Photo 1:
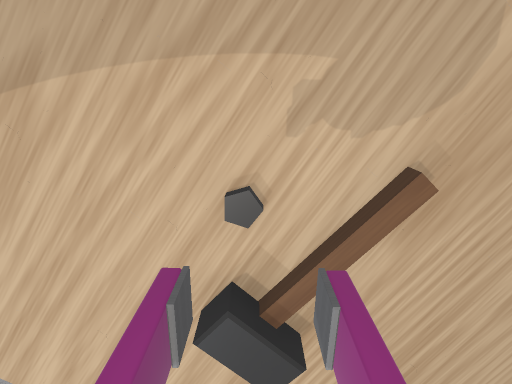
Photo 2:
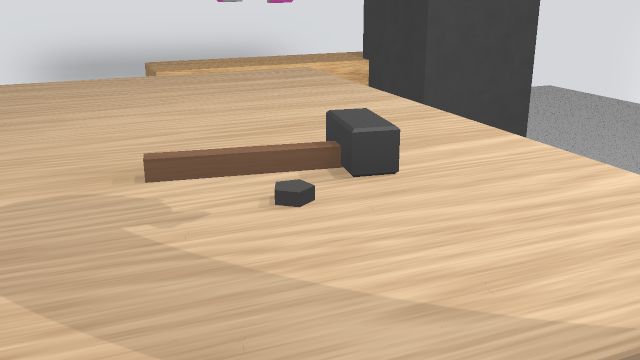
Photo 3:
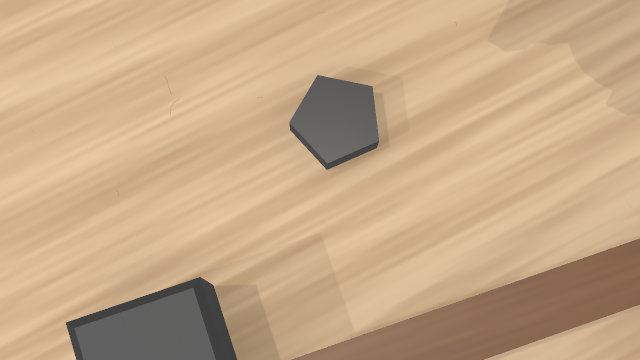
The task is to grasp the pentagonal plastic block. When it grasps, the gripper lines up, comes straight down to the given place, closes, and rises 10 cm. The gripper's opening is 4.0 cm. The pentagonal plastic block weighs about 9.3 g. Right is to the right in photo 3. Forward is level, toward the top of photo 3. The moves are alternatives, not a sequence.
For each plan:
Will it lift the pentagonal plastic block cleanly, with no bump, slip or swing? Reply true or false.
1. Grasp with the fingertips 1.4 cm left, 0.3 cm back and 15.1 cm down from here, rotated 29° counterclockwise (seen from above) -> false
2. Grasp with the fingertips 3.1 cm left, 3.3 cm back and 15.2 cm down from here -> true
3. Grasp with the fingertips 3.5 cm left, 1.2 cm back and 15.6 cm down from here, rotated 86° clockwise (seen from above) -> true
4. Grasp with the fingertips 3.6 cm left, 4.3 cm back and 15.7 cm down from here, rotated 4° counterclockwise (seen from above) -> false
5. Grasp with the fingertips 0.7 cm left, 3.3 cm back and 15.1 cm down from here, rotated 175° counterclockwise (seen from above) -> false
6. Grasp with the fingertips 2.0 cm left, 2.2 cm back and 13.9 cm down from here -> false
